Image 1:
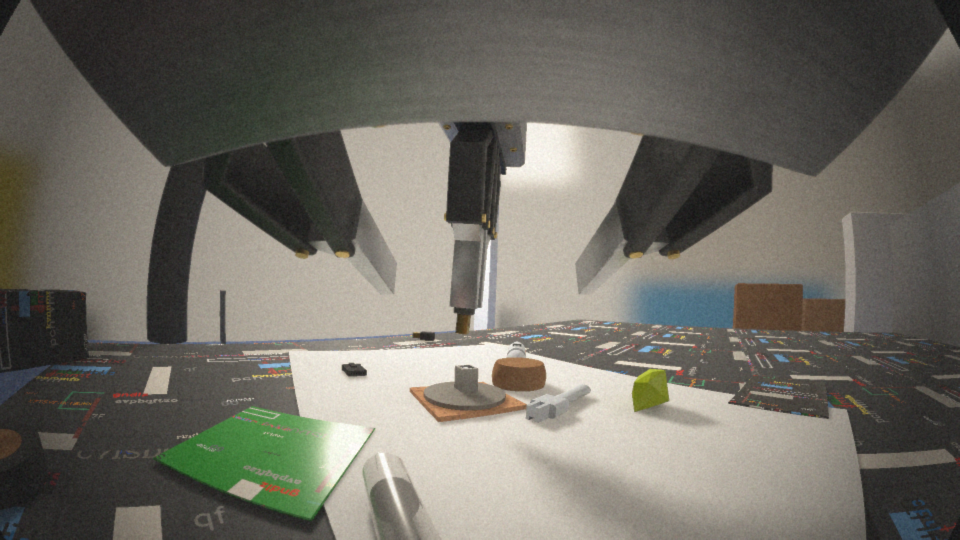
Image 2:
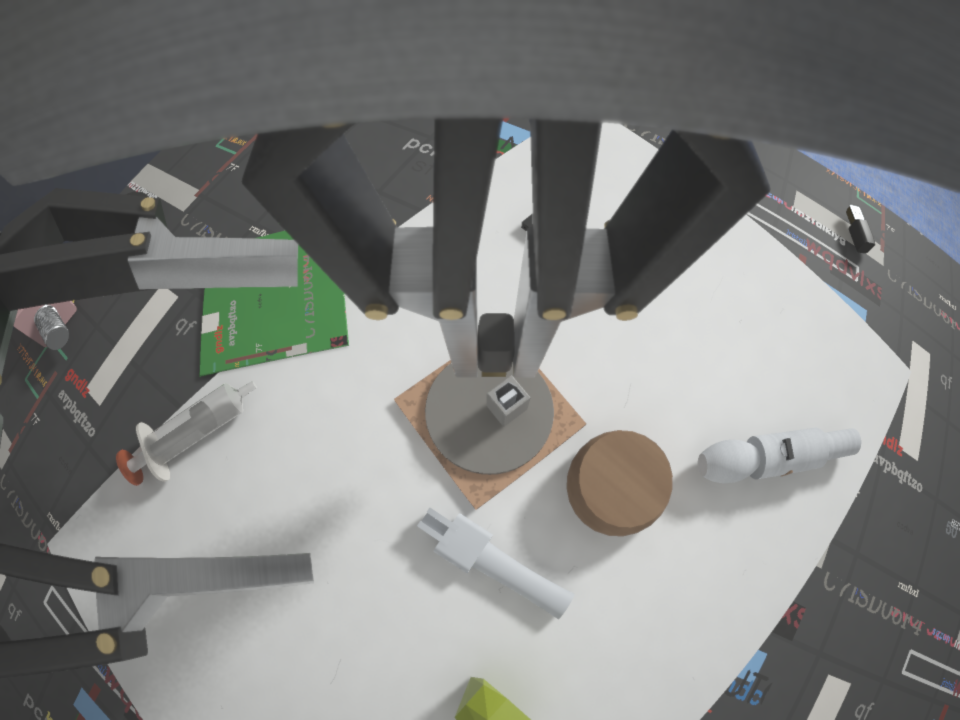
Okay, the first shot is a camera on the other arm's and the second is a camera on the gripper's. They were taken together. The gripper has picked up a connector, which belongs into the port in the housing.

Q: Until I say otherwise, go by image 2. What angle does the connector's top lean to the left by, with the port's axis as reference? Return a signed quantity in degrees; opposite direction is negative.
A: -1
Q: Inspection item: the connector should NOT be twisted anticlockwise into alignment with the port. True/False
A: False
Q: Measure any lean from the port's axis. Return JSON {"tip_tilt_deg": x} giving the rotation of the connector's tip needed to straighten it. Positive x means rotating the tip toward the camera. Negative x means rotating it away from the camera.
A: {"tip_tilt_deg": 4}
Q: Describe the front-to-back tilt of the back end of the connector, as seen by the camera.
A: Leaning toward the camera
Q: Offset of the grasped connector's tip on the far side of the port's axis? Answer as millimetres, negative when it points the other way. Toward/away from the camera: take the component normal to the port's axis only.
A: 1.8
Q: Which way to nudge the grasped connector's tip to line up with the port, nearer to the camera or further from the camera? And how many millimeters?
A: 1.8 mm nearer
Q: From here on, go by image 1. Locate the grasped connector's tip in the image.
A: (462, 333)
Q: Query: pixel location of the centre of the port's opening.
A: (466, 366)
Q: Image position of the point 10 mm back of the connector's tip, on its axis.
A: (463, 317)
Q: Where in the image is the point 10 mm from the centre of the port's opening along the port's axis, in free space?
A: (467, 351)
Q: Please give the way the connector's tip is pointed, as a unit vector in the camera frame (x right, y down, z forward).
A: [-0.11, 0.99, -0.02]
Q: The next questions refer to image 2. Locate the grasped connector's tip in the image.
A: (493, 366)
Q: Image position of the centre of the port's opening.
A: (508, 395)
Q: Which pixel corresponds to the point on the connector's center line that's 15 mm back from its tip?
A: (495, 350)
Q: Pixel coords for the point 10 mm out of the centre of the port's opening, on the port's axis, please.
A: (509, 385)
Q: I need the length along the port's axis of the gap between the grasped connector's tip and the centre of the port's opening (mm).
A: 22.1
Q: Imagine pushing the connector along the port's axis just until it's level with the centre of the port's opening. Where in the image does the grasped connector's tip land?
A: (492, 389)
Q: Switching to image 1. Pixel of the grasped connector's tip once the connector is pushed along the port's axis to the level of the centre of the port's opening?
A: (460, 368)
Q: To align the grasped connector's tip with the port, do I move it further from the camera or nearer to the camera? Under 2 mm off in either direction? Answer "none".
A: Further
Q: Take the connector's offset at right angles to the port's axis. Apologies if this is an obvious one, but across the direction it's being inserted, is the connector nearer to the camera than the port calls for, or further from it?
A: nearer
